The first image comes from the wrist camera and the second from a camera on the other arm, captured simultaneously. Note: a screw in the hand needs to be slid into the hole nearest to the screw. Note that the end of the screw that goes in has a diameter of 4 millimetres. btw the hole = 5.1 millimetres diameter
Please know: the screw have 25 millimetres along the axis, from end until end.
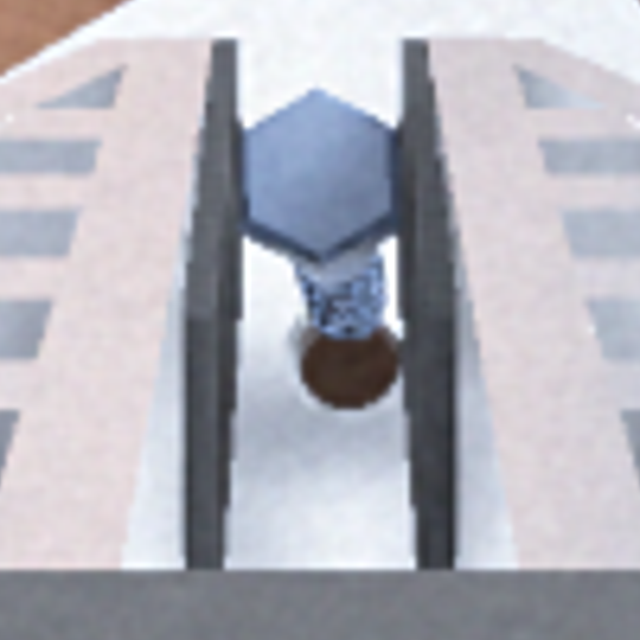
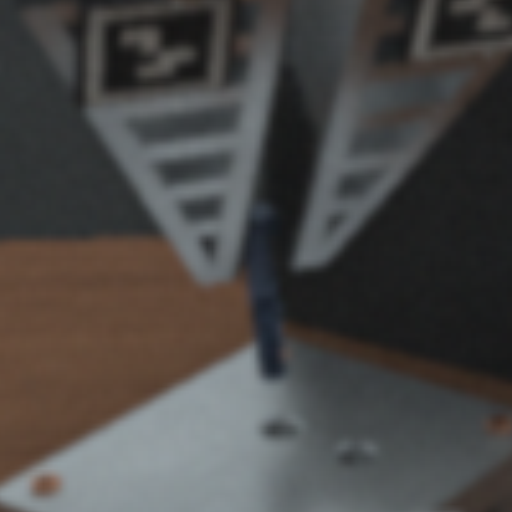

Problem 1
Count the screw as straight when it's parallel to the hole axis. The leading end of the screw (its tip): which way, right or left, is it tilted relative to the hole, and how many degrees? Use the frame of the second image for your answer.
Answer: Right, 2°

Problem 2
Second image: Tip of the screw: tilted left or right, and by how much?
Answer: Right by 2°

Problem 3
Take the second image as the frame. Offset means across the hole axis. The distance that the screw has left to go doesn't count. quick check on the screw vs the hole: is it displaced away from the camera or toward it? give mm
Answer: away from the camera, 1 mm

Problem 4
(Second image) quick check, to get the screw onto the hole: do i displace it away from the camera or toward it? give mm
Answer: toward the camera, 1 mm
